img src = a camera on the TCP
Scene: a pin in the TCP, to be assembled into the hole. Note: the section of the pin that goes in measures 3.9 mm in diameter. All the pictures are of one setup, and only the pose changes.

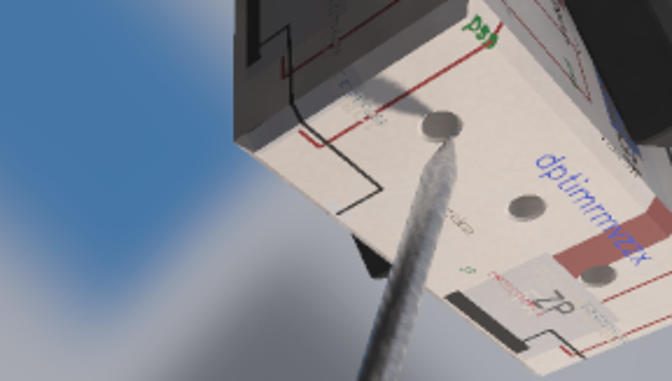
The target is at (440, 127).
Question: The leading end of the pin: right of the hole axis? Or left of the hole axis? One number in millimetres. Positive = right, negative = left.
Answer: 1.1
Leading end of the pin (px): (451, 136)
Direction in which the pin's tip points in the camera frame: [0.32, -0.76, 0.56]

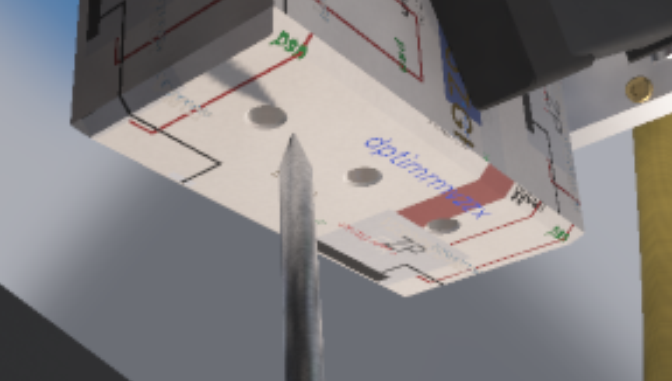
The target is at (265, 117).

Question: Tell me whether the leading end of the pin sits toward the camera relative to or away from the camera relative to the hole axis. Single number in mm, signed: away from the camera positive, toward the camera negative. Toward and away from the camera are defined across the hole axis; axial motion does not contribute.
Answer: -0.4

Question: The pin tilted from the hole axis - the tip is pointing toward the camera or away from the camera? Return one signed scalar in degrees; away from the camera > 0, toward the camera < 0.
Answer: 15.3

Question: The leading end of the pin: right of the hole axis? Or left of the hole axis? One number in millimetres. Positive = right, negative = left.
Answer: 3.3
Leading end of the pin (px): (293, 134)
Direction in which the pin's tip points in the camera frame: [0.00, -0.78, 0.63]

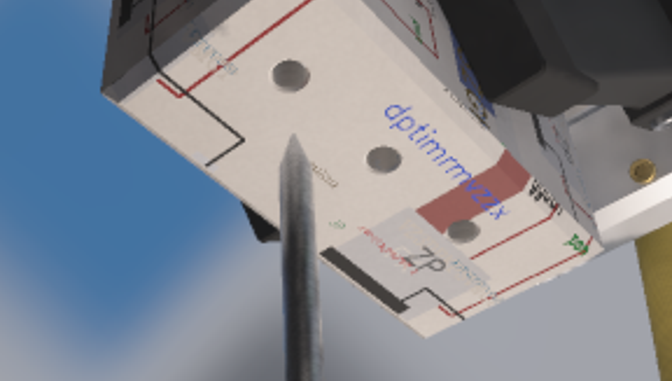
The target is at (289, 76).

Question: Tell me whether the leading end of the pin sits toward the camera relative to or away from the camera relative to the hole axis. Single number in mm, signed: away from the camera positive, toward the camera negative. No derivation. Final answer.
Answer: 0.1

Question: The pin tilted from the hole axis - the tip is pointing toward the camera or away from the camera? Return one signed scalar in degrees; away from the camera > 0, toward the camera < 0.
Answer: -0.2

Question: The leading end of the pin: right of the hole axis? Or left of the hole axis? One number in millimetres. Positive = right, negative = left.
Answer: 0.3
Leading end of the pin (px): (293, 134)
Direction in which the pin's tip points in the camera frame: [0.00, -0.78, 0.63]

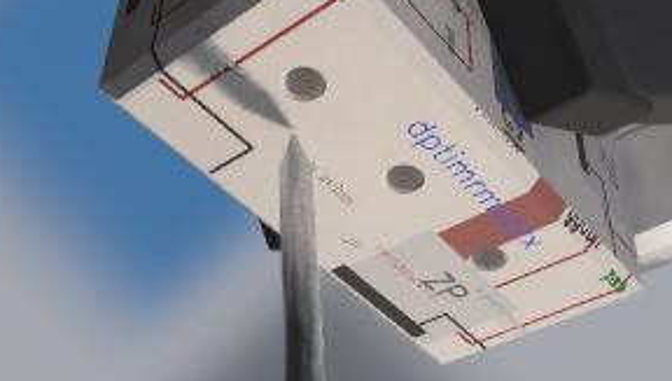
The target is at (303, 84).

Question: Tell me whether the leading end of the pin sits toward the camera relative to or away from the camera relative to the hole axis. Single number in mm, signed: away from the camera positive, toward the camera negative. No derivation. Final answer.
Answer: 7.3

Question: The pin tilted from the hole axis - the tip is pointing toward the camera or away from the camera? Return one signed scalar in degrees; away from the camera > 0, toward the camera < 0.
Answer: 2.0

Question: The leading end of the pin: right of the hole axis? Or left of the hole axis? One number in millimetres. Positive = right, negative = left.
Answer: -0.7
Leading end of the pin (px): (293, 134)
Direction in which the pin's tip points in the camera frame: [0.00, -0.78, 0.63]

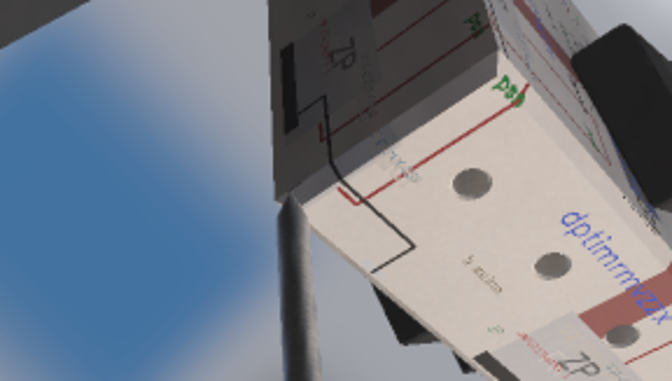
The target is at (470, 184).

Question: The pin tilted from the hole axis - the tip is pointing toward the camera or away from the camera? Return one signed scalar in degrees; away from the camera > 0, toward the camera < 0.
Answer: 7.1

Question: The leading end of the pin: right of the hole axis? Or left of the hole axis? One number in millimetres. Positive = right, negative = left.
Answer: -22.1
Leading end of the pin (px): (290, 194)
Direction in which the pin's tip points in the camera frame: [0.00, -0.63, 0.77]

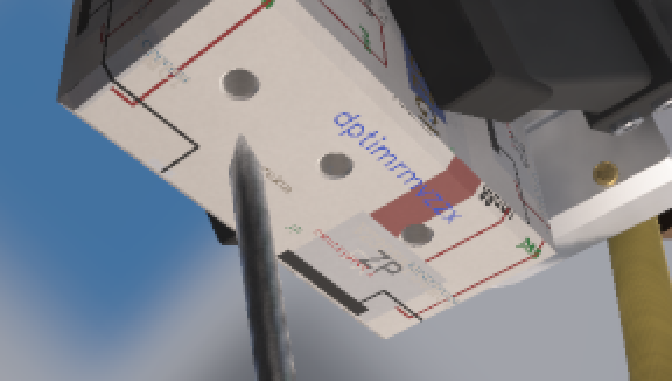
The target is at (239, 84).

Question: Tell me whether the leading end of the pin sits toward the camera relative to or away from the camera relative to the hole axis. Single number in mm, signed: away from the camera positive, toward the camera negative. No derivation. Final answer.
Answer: -2.9

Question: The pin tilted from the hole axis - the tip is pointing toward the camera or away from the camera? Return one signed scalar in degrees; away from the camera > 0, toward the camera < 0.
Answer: -0.1

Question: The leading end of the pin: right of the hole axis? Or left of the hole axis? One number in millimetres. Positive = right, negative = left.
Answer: 0.1
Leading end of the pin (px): (240, 135)
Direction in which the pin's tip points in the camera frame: [-0.10, -0.78, 0.62]

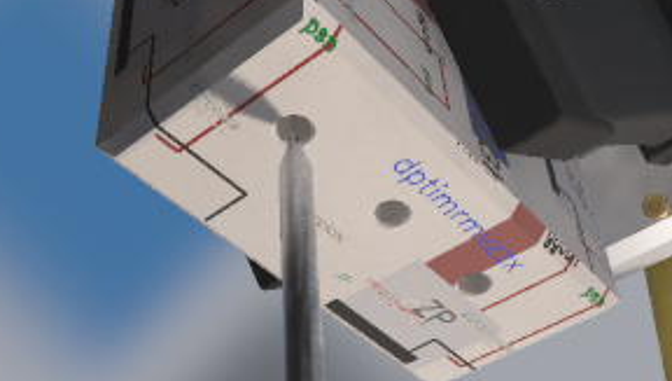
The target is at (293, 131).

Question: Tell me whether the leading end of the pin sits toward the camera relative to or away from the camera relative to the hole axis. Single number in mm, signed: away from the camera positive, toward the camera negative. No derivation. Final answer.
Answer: 0.0

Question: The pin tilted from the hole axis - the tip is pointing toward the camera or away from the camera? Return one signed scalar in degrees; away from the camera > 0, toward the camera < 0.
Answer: 0.0

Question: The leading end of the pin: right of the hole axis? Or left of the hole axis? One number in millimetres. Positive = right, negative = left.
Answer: 0.0
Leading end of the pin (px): (293, 134)
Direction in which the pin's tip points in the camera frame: [0.00, -0.78, 0.63]

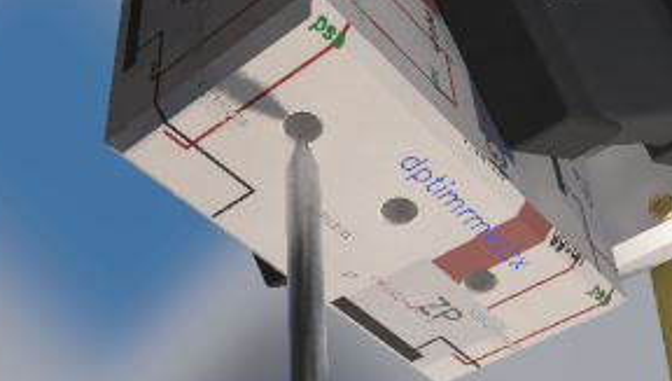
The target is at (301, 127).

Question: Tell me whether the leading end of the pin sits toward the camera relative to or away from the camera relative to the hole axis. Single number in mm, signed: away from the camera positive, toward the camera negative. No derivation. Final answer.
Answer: 0.0

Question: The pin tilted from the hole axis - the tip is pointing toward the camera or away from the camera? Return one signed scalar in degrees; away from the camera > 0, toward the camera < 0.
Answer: 0.1

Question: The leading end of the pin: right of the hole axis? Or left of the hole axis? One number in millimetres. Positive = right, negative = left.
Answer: 0.0
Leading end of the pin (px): (301, 135)
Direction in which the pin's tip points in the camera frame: [0.02, -0.78, 0.63]
